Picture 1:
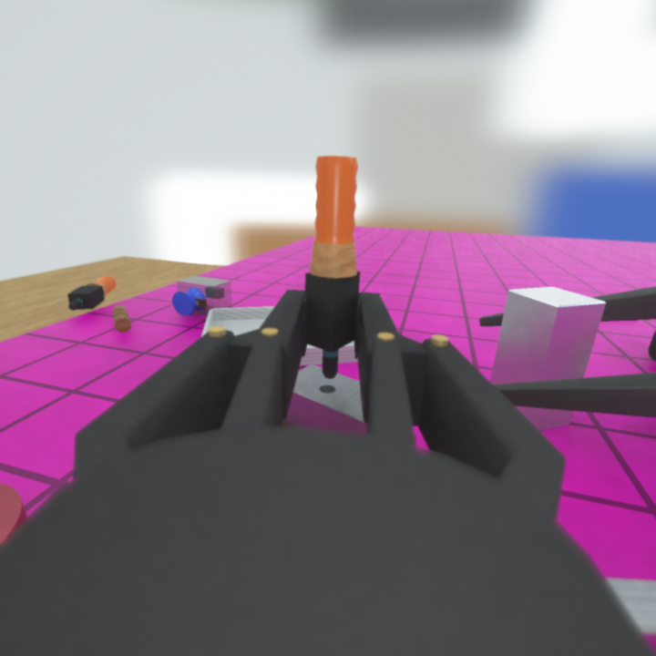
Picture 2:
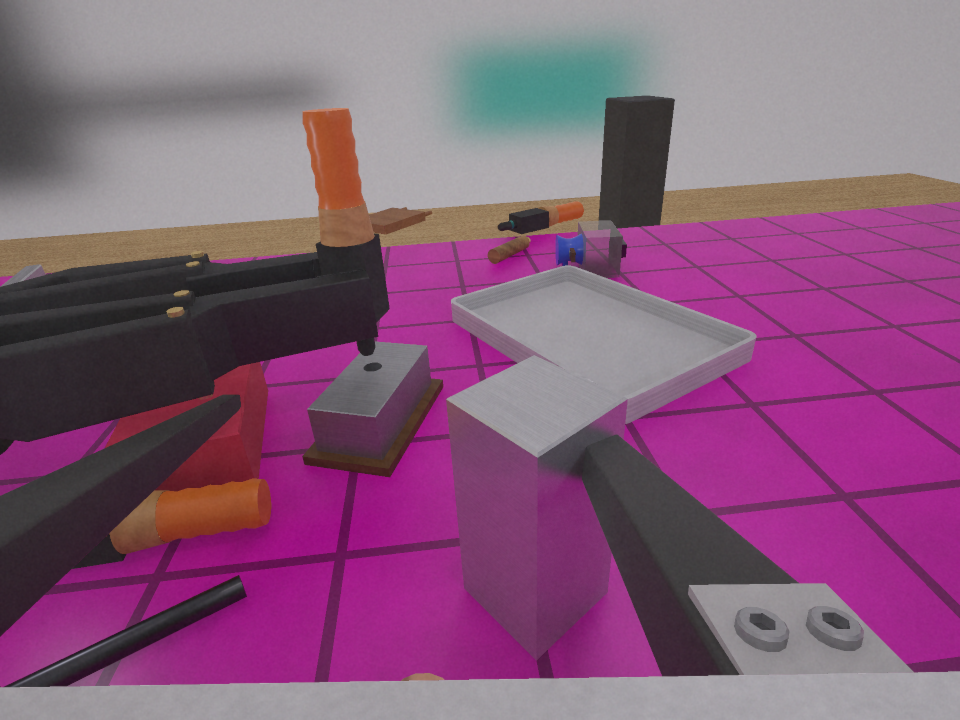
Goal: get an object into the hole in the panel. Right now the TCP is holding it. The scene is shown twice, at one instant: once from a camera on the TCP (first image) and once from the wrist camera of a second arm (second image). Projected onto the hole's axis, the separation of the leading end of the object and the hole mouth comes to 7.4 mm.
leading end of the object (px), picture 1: (329, 376)
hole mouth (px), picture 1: (327, 389)
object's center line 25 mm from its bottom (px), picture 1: (331, 325)
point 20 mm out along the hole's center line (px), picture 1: (328, 350)
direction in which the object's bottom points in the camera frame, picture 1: [-0.03, 0.94, 0.35]
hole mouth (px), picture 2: (372, 367)
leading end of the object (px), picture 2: (367, 353)
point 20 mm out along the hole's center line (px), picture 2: (365, 324)
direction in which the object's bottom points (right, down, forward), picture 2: [0.05, 0.87, 0.49]
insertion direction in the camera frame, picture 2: [0.05, 0.87, 0.49]
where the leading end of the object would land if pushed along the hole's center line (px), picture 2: (370, 368)
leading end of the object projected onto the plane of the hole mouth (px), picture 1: (329, 390)
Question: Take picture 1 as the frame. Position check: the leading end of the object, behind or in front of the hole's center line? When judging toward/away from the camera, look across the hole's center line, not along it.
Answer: in front
